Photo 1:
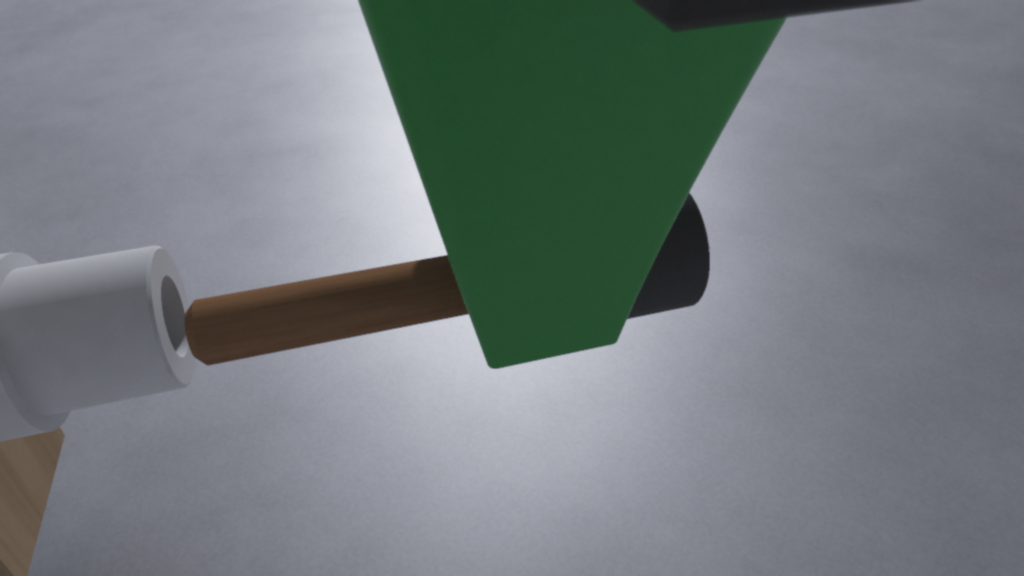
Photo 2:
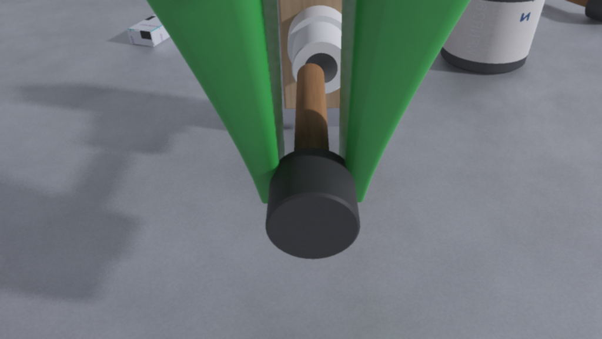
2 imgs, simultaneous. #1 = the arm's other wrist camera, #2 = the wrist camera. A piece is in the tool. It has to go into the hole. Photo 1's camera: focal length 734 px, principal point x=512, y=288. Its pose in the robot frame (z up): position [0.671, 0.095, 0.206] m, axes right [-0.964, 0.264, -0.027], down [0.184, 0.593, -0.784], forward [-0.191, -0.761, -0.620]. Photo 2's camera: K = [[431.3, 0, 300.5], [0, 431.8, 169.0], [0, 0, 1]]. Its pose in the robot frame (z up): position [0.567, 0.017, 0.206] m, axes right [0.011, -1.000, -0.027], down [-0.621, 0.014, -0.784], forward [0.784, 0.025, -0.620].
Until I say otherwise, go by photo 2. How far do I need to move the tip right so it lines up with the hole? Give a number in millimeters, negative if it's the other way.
+3.4
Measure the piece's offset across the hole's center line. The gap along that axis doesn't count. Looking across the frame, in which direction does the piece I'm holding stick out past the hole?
To the left.
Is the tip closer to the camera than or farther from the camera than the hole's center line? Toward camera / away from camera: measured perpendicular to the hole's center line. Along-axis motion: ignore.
farther
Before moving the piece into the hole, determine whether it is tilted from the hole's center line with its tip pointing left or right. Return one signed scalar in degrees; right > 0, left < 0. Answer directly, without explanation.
0
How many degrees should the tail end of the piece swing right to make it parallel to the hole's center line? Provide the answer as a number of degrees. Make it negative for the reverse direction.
0
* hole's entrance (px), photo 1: x=174, y=316
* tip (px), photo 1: x=192, y=334
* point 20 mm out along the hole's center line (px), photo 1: x=330, y=287
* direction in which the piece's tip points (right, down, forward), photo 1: [-0.96, 0.18, -0.19]
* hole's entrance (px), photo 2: x=320, y=68
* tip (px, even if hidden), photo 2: x=310, y=74
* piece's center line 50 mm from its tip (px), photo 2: x=311, y=173
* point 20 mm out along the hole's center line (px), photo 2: x=322, y=99
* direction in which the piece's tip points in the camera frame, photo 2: [0.01, -0.62, 0.78]
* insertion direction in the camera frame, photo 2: [0.01, -0.62, 0.78]
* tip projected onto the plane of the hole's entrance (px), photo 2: x=310, y=71
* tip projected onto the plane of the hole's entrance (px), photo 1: x=174, y=337
